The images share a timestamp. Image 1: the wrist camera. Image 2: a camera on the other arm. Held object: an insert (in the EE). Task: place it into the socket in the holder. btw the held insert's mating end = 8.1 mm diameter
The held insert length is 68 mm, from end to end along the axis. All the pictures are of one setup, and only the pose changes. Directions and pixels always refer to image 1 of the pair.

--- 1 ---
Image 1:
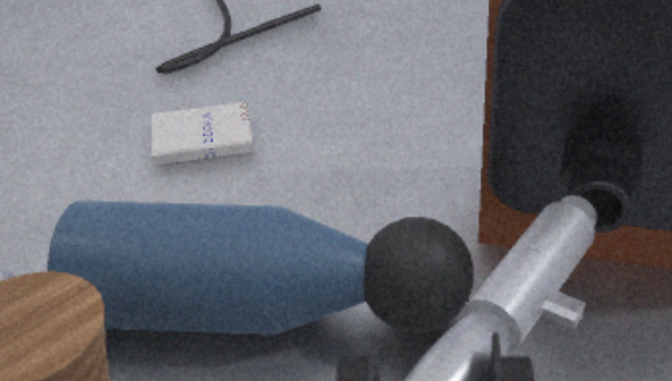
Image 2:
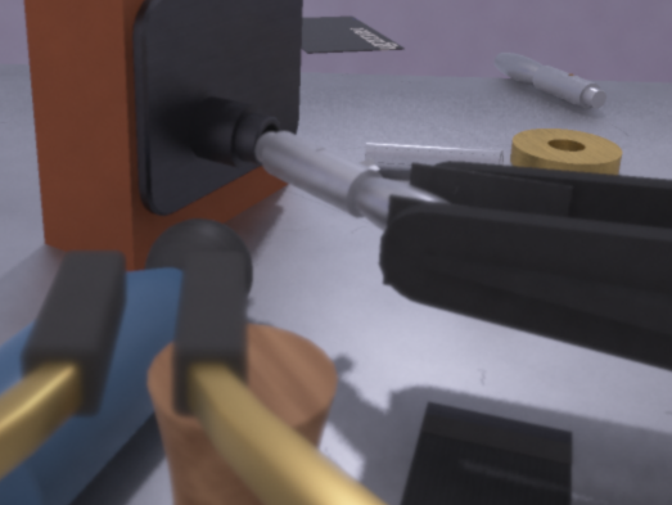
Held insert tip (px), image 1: (578, 212)
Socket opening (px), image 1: (598, 208)
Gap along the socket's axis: 2.0 mm

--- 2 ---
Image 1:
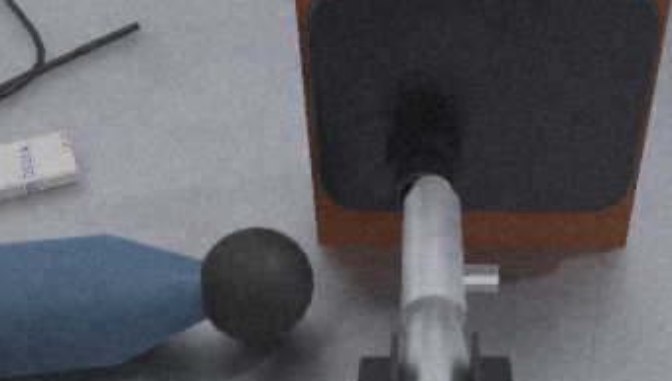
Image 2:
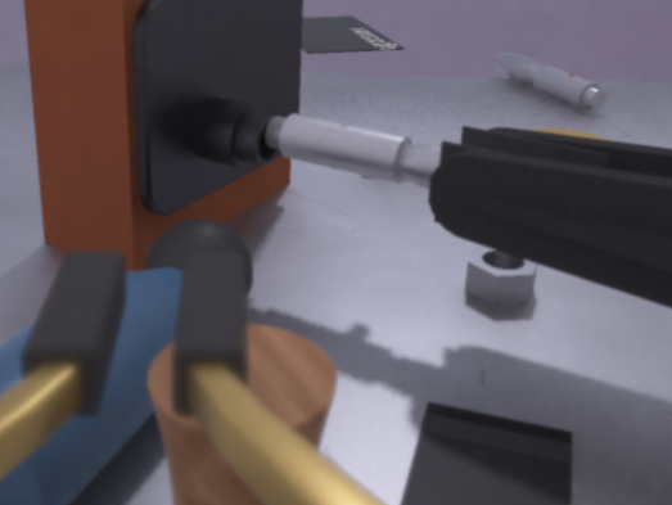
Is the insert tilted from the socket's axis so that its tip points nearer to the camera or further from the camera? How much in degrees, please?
Further, 0.1°
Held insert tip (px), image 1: (431, 190)
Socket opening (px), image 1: (423, 198)
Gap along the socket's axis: 0.2 mm

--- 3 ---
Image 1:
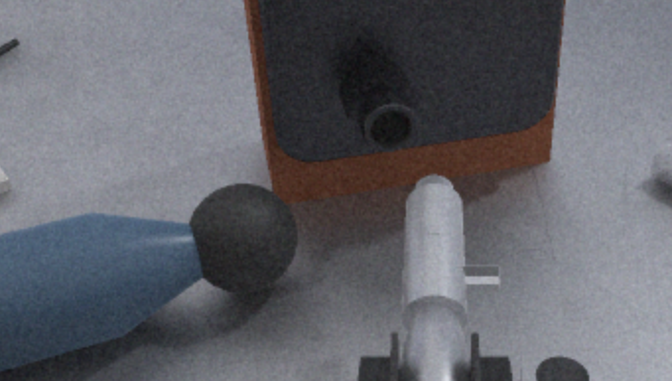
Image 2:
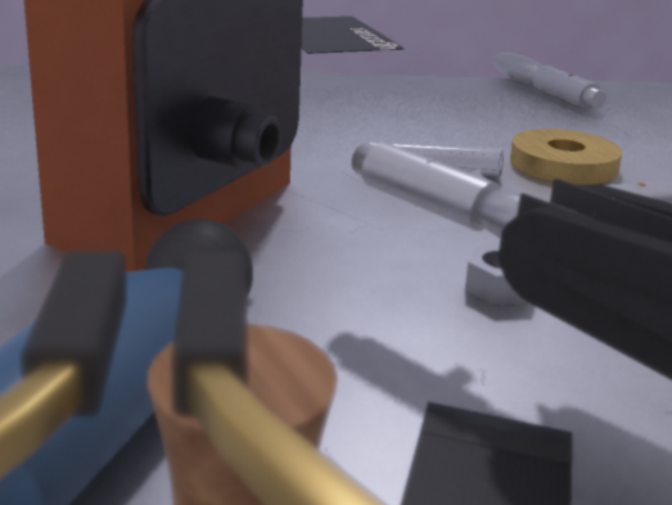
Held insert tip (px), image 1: (434, 189)
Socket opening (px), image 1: (390, 129)
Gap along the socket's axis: 24.8 mm
